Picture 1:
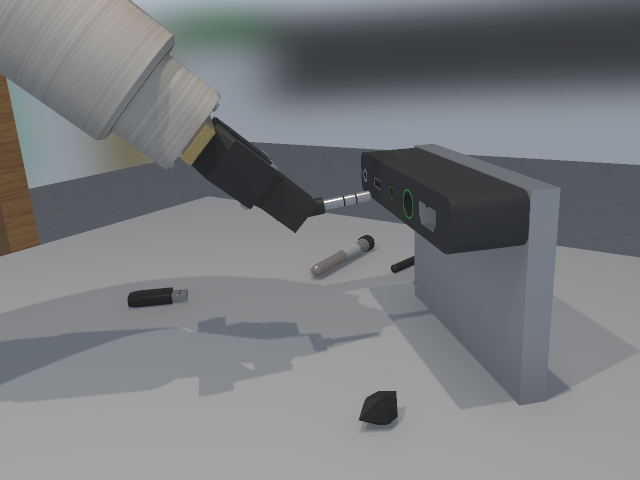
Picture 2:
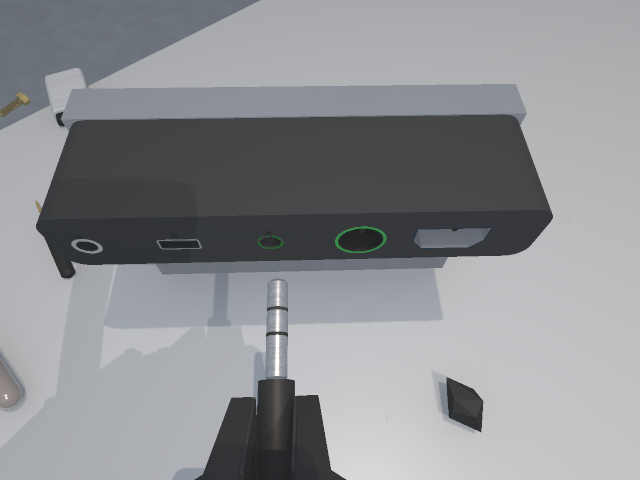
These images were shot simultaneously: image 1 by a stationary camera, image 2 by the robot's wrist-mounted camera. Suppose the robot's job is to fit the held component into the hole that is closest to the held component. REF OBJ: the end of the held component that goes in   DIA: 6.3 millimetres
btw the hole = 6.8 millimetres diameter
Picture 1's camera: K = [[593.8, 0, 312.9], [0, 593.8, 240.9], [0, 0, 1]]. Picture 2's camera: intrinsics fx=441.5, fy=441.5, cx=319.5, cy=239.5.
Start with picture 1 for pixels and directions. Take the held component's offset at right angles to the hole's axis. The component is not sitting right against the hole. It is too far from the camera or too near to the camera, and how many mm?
Too near to the camera, by 3 mm.

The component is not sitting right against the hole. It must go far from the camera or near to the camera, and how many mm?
Far from the camera, by 3 mm.

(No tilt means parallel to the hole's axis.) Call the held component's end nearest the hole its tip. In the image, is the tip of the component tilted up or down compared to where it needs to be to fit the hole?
up

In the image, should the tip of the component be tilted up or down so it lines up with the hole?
down

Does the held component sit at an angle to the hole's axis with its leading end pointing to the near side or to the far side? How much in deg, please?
2° to the near side
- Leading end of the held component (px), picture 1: [370, 195]
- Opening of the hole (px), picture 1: [391, 193]
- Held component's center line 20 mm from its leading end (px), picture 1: [338, 202]
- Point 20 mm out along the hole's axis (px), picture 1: [360, 196]
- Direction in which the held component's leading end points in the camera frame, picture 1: [0.97, -0.21, 0.13]
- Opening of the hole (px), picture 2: [270, 242]
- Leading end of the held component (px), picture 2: [277, 280]
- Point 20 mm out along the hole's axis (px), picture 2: [269, 298]
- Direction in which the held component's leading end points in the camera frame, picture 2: [-0.03, -0.91, 0.41]
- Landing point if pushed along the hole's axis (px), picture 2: [278, 241]
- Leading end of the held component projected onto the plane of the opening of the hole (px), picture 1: [392, 193]

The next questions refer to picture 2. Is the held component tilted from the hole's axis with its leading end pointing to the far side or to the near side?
Near side

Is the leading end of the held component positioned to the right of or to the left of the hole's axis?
Right

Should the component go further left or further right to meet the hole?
left
